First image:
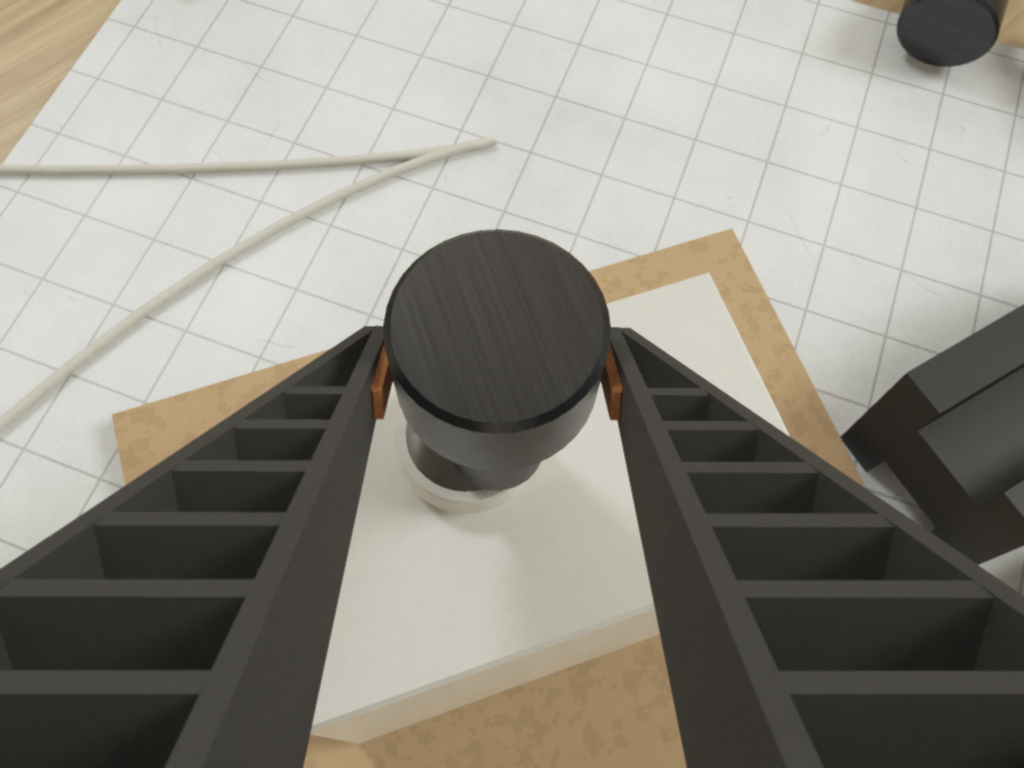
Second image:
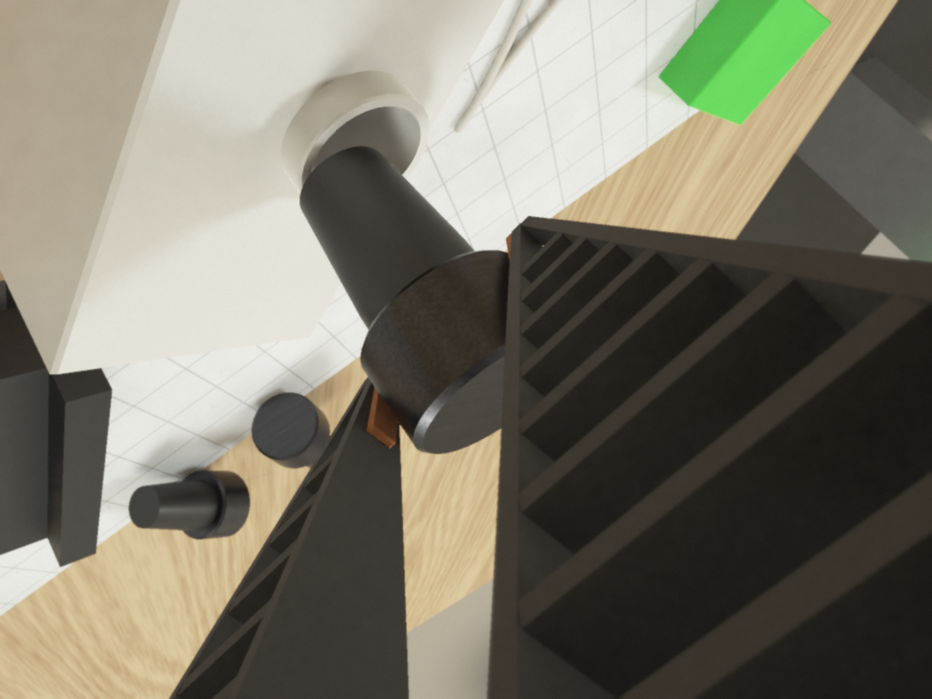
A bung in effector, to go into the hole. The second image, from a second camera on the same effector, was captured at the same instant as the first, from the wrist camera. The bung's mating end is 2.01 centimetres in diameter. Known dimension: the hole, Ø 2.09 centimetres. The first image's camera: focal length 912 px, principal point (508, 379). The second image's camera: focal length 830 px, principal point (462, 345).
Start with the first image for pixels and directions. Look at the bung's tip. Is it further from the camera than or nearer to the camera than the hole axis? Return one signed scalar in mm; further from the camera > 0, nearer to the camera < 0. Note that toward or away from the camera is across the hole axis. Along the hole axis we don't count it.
-3.1
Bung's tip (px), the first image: (496, 444)
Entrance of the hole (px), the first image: (466, 432)
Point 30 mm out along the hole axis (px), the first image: (460, 360)
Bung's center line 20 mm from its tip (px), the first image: (496, 399)
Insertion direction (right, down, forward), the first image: [-0.01, 0.39, 0.92]
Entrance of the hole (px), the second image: (367, 158)
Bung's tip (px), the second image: (343, 185)
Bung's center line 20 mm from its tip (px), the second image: (407, 271)
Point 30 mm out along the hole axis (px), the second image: (467, 287)
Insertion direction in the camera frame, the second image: [-0.55, -0.74, 0.39]
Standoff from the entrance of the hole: 2.2 mm
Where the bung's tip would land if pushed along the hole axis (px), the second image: (336, 176)
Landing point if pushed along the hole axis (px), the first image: (496, 448)

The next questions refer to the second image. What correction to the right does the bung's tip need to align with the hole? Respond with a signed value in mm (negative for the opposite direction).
5.8
